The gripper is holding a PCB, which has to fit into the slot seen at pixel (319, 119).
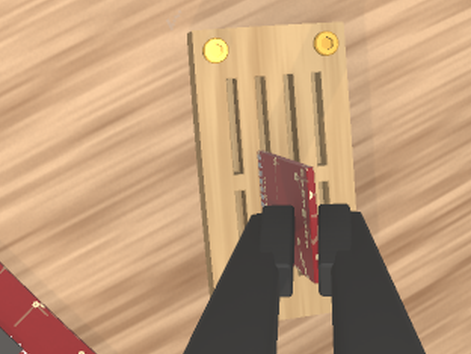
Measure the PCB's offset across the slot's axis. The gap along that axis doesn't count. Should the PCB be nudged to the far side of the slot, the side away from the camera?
Yes
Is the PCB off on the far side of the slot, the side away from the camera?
No
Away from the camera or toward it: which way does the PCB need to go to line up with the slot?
away
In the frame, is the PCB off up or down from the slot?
down
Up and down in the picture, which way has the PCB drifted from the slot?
Down
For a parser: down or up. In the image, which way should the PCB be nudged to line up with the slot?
up
